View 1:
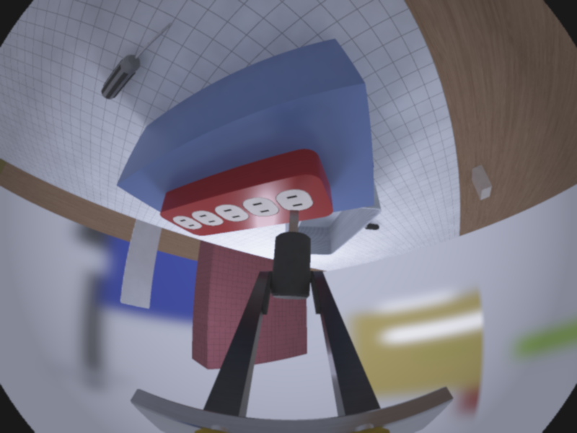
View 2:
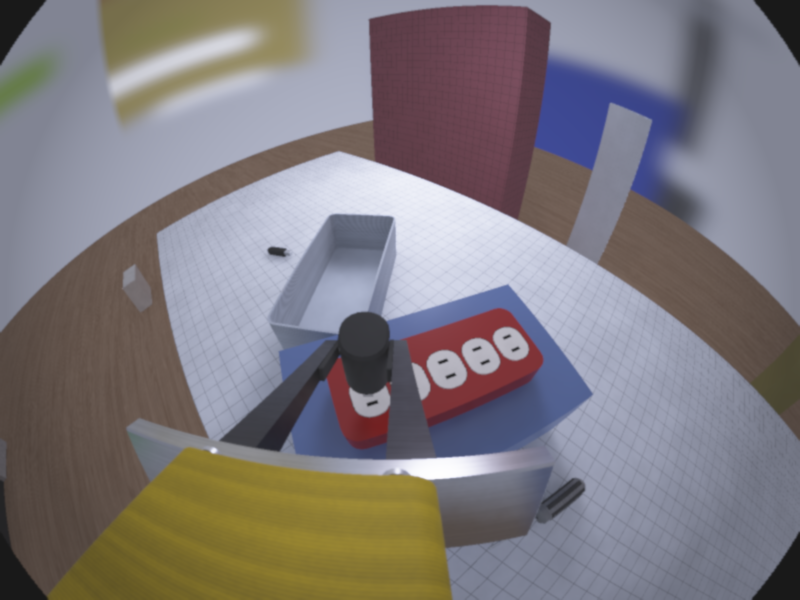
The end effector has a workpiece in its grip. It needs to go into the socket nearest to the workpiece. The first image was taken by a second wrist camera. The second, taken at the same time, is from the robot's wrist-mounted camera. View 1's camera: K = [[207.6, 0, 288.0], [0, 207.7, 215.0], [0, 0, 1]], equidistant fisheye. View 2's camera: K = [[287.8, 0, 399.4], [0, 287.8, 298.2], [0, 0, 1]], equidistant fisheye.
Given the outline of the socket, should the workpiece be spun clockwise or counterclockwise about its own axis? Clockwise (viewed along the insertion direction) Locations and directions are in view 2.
Counterclockwise

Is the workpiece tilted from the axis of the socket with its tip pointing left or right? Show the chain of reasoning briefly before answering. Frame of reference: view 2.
Tip at (368, 386)
50 mm back along its center line: (364, 343)
If it were straight, that would be at (358, 342)
The difference has a component of 5.2 px right
At about 2.03 px/mm, that's 5.2 / 2.03 = 2.6 mm
Its rear end leans asin(2.6 / 50) = 3° that way, so its tip points left
Final answer: Left

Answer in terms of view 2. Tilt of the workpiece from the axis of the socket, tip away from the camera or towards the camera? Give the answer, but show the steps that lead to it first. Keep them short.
Tip at (368, 386)
50 mm back along its center line: (364, 343)
If it were straight, that would be at (358, 342)
The difference has a component of 2.6 px towards the camera
At about 1.66 px/mm, that's 2.6 / 1.66 = 1.6 mm
Its rear end leans asin(1.6 / 50) = 2° that way, so its tip points away from the camera
Final answer: Away
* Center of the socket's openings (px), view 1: (294, 201)
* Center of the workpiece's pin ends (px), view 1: (294, 214)
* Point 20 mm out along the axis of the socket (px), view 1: (295, 225)
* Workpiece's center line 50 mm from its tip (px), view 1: (290, 283)
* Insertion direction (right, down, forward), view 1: [-0.01, -0.90, 0.44]
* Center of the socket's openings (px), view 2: (369, 395)
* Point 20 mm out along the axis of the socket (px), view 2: (366, 381)
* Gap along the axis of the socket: 10.5 mm
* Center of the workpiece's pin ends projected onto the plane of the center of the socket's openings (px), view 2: (370, 393)
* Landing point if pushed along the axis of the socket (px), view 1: (294, 201)

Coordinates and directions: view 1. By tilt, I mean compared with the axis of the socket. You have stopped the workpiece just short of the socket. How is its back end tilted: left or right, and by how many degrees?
Left, 3°

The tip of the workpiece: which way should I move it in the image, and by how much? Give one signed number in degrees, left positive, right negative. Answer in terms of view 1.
3°
